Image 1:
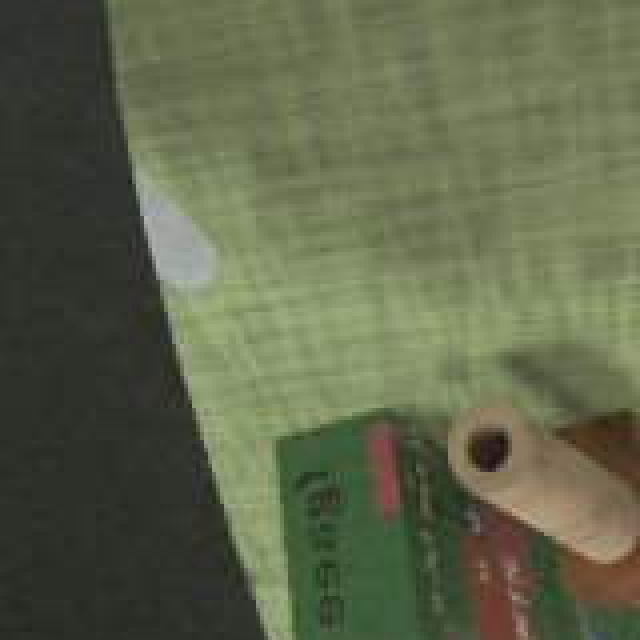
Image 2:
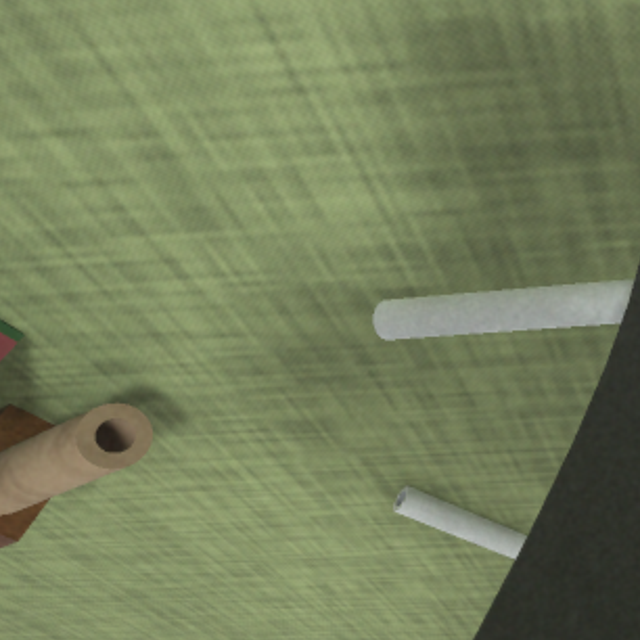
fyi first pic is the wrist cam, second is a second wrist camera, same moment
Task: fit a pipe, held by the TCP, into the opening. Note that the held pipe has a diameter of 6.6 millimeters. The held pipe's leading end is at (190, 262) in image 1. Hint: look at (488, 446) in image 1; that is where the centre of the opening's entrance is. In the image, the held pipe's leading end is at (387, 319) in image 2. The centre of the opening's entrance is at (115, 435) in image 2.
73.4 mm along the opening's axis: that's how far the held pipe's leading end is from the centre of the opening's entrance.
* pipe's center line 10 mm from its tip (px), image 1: (159, 231)
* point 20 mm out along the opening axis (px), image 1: (419, 404)
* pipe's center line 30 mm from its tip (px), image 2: (553, 306)
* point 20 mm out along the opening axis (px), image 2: (180, 407)
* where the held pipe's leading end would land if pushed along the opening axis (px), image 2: (116, 436)
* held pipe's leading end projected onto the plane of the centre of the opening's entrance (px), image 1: (489, 446)
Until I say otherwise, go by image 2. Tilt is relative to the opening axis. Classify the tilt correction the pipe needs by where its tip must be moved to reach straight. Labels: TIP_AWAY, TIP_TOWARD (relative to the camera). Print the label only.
TIP_AWAY
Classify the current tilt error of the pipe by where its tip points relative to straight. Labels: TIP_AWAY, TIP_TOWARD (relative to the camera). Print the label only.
TIP_TOWARD
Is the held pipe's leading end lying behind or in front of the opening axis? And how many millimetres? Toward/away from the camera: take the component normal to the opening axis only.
0 mm
